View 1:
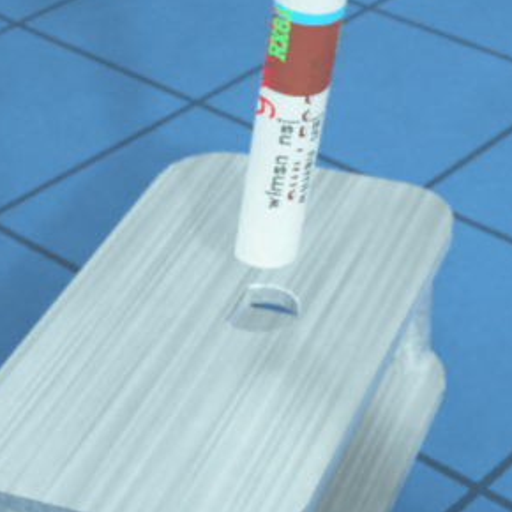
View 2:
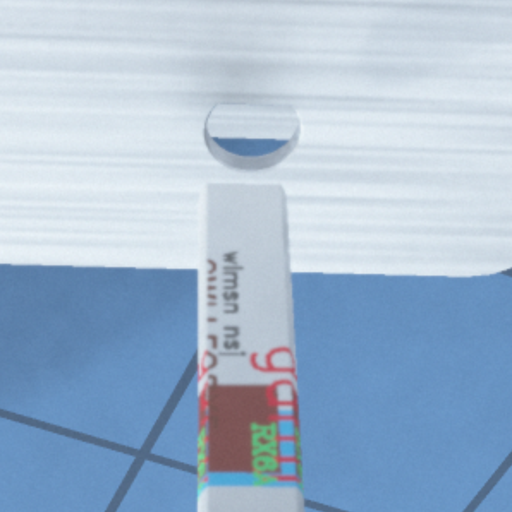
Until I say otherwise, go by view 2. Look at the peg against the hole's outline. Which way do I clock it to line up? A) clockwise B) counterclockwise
A
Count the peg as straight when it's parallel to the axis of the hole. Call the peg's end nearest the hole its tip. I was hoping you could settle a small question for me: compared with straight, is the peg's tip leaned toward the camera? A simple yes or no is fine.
Yes
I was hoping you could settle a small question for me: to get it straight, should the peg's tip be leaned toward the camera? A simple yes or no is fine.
No
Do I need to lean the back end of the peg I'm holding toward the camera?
Yes.
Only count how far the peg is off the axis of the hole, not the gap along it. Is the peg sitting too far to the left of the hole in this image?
Yes
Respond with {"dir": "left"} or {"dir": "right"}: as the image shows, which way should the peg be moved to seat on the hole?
{"dir": "right"}
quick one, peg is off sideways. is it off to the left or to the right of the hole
to the left
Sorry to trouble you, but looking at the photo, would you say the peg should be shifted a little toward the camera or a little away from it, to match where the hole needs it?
toward
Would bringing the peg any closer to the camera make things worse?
No
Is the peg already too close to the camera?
No
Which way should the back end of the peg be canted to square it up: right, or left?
It should be canted right.
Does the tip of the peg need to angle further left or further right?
Further left
